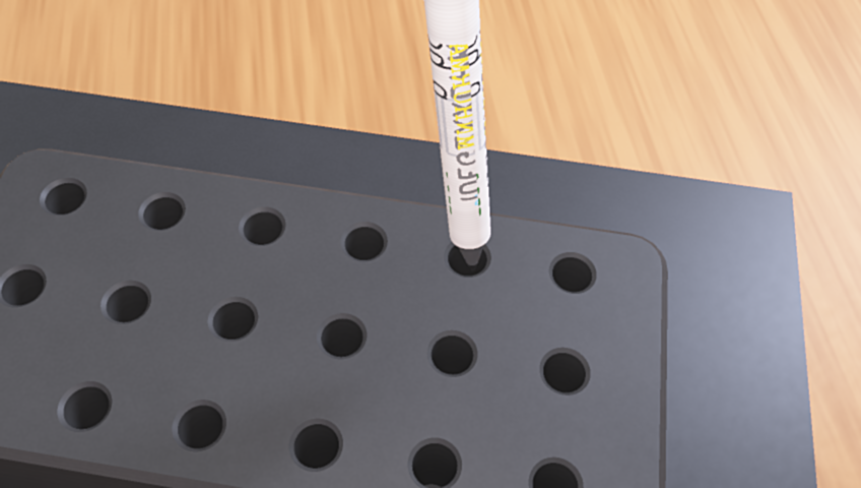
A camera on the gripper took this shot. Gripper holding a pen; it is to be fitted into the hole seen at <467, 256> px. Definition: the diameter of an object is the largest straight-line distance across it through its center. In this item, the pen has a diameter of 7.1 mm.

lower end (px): (473, 269)
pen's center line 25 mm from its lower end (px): (465, 173)
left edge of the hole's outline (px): (447, 254)
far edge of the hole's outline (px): (469, 240)
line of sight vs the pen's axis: 38.2°
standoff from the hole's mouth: 25.1 mm
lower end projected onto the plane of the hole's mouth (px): (464, 328)
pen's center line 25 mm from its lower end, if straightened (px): (483, 191)

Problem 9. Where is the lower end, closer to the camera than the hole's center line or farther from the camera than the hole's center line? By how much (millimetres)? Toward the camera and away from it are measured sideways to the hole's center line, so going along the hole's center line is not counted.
17.2 mm closer

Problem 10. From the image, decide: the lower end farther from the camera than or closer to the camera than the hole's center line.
closer

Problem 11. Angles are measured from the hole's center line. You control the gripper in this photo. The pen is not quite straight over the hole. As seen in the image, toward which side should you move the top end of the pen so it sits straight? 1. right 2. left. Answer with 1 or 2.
1

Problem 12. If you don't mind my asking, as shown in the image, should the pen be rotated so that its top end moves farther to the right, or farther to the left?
Its top end should move 7.6° farther to the right.

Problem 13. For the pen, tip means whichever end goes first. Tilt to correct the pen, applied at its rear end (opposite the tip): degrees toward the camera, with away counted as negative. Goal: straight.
8.1°
